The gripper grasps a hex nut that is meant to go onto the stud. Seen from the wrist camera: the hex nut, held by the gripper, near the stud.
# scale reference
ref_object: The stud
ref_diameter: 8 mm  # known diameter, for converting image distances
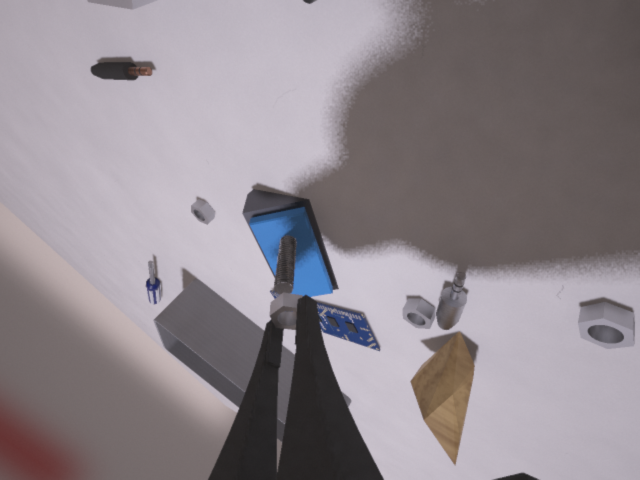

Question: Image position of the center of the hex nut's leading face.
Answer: [289, 304]
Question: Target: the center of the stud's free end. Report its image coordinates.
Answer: [283, 289]
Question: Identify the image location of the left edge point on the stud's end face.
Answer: [273, 288]
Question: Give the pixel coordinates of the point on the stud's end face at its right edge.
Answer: [292, 290]
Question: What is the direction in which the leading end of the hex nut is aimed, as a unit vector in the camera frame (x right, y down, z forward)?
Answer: [-0.05, -0.63, 0.78]
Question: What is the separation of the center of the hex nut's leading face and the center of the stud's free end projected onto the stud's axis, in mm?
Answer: 6.8
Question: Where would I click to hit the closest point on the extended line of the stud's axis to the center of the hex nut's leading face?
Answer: [281, 302]
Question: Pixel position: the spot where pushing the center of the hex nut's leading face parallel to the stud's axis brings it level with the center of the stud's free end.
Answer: [290, 290]
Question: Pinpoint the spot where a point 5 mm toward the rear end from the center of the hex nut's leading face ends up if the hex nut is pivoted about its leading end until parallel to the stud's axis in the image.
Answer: [288, 315]
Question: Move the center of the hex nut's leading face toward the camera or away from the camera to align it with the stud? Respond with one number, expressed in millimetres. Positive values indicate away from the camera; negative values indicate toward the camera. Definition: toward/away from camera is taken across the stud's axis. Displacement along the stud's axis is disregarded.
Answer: -0.6
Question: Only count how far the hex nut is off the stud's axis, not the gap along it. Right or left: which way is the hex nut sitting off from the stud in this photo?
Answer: right
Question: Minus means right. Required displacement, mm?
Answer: 2.9 mm
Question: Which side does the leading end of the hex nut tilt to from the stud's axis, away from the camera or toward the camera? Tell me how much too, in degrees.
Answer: 3° away
